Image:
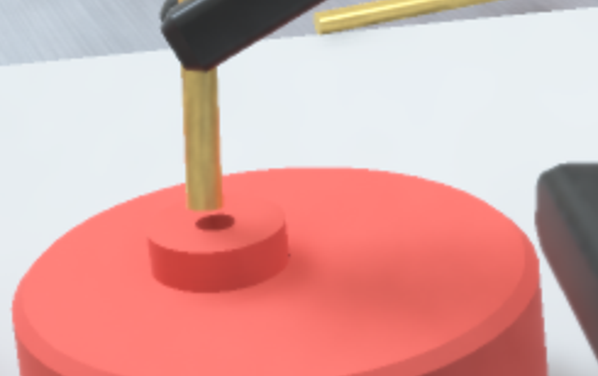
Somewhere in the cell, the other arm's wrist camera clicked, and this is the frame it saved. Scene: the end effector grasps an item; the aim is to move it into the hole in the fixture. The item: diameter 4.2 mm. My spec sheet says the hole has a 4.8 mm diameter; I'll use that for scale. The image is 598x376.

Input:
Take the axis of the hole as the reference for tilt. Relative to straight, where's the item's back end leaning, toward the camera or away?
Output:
It's leaning away from the camera.
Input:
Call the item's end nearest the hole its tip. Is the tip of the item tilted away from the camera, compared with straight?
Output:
No
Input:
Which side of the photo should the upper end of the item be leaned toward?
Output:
The left.
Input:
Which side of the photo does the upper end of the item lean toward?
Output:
The right.
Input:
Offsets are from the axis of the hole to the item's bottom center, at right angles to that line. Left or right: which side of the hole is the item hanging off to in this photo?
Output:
left
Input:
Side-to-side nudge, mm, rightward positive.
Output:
1 mm
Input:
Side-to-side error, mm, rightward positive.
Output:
-1 mm
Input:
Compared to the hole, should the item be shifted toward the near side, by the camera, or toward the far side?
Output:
Toward the far side, 1 mm.
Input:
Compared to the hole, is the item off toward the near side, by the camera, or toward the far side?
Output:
Toward the near side, 1 mm.
